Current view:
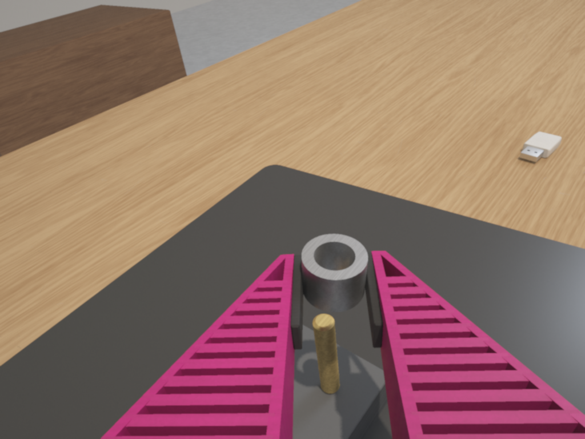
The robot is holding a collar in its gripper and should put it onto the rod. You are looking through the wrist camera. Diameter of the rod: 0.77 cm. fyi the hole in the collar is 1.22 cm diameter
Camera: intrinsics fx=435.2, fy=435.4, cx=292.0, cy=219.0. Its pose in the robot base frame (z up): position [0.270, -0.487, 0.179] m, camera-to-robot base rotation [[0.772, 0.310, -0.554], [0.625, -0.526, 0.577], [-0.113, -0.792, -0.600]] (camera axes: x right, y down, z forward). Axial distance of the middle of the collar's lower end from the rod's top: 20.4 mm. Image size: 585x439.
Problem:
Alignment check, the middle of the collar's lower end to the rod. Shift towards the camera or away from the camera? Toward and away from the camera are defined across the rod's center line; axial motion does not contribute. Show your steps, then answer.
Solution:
Lower end at x=333, y=288, rod at x=323, y=320
Gap along the axis ≈ 20.4 mm
Pushed straight on, it lands at x=336, y=330
Its miss has a component of 10.7 px towards the camera
Scale that way ≈ 2.33 px/mm
Offset = 10.7 / 2.33 = 4.6 mm
Answer: Away
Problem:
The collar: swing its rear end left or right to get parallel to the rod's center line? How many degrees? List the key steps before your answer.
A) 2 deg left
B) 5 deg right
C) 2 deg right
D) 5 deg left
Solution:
Lower end at x=333, y=288
10 mm back along its center line: x=334, y=265
If it were straight, that would be at x=331, y=264
The difference has a component of 2.7 px right
At about 3.37 px/mm, that's 2.7 / 3.37 = 0.8 mm
Its rear end leans asin(0.8 / 10) = 5° that way, so its lower end points left
Answer: D
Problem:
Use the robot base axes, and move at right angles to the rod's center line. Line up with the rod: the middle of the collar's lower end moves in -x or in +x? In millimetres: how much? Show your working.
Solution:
Move right ≈ -4.2 mm, along [0.77, 0.63, 0.00]
Move away from the camera ≈ 4.6 mm, along [-0.63, 0.77, 0.00]
x: -4.2 × 0.77 + 4.6 × -0.63 = -6.1 mm
Answer: 6.1 mm -x
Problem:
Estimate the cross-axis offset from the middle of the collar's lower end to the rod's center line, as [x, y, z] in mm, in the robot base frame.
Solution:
[-6.2, 0.9, 0.0]
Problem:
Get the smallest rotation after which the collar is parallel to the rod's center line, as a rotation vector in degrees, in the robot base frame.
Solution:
[1, -5, 0]
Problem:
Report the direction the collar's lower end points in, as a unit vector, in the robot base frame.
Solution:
[-0.08, -0.03, -1.00]
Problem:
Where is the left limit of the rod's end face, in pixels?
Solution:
x=315, y=320
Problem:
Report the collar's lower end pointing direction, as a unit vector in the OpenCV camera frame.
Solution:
[0.03, 0.78, 0.63]
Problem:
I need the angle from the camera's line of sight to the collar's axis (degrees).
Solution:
42
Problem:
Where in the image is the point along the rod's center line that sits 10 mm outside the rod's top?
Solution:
x=321, y=300
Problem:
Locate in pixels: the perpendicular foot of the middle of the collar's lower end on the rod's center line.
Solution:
x=318, y=278
